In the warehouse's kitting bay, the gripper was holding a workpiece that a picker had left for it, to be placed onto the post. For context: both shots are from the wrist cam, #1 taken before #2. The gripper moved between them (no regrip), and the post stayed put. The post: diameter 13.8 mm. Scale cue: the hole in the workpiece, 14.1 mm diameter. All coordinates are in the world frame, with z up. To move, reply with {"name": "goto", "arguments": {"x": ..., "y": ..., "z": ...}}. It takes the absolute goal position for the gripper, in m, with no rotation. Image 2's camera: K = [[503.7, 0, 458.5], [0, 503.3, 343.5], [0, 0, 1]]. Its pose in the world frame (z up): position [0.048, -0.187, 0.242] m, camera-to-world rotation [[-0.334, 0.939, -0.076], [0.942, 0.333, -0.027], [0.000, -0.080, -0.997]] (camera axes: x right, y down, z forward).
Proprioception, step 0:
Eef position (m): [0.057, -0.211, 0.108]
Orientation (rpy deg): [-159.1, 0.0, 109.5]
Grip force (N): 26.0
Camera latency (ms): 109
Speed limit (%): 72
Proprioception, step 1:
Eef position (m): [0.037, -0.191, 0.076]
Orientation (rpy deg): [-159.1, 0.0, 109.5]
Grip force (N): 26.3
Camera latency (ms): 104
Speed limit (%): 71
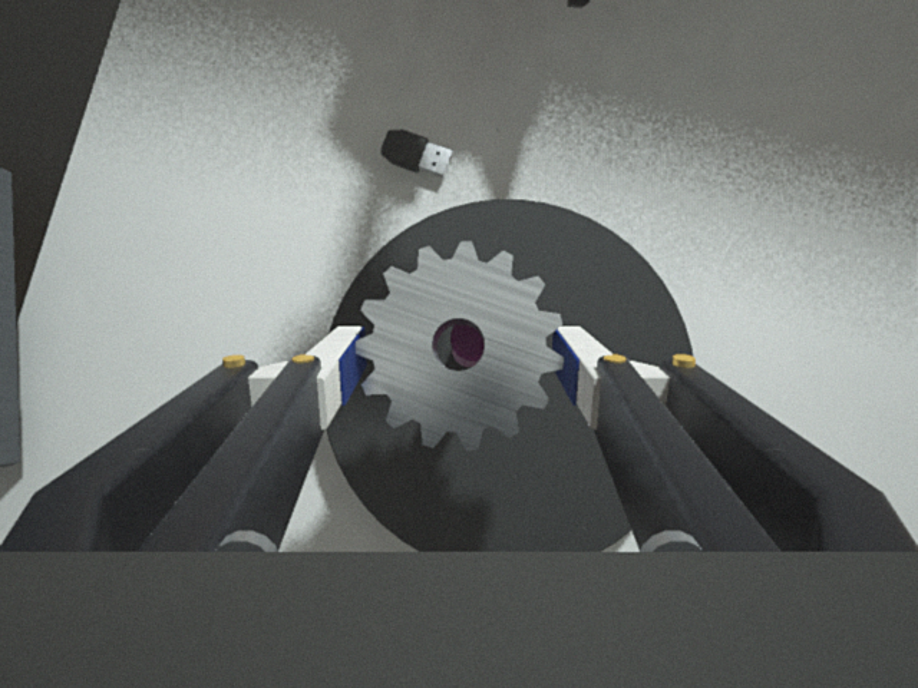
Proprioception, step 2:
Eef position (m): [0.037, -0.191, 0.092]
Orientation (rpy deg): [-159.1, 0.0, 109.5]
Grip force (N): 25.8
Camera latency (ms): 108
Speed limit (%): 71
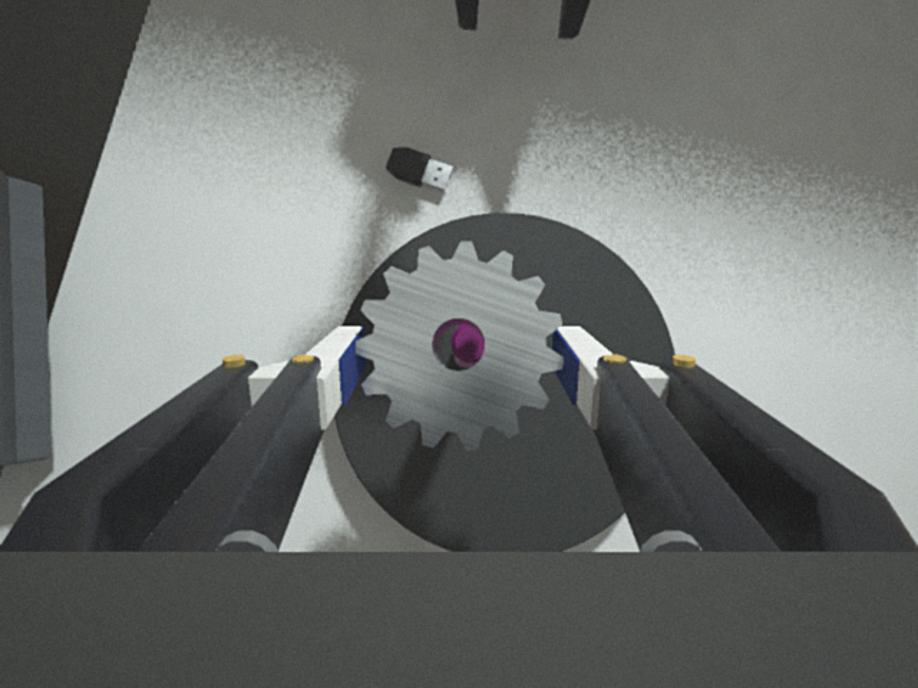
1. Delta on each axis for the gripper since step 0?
[-0.020, 0.020, -0.016]

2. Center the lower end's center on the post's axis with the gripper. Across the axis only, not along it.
{"name": "goto", "arguments": {"x": 0.033, "y": -0.189, "z": 0.092}}
